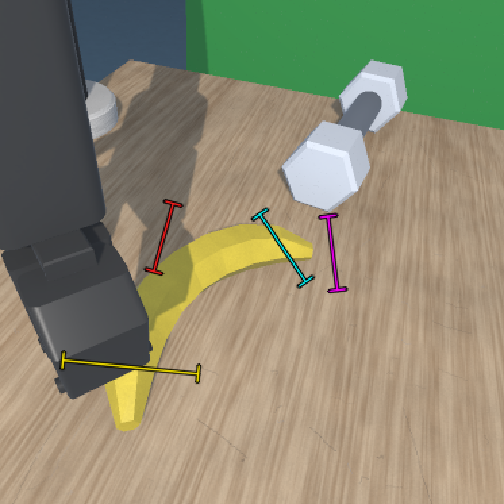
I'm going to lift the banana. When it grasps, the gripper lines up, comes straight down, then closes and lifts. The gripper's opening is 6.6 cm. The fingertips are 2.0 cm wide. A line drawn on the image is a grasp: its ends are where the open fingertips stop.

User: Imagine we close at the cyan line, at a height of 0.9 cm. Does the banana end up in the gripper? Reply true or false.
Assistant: true
